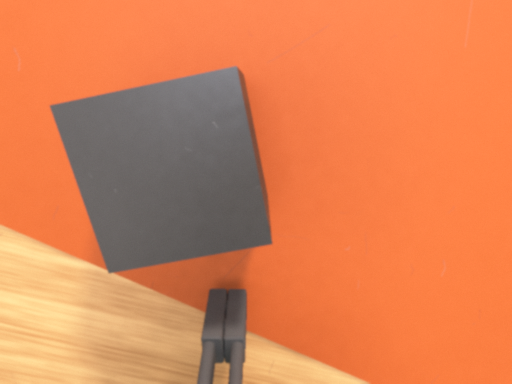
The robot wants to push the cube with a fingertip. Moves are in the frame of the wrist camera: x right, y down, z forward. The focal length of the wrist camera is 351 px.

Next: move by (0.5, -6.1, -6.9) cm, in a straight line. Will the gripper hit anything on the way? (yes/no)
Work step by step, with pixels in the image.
Path of the gripper's tip: (228, 300) to (227, 49)
Height above the table: 0.9 cm to 5.9 cm
After 3.3 cm, a finger hits the cube at (206, 235).
Answer: yes

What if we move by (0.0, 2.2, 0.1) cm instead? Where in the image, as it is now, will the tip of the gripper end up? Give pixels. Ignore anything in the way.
(228, 361)
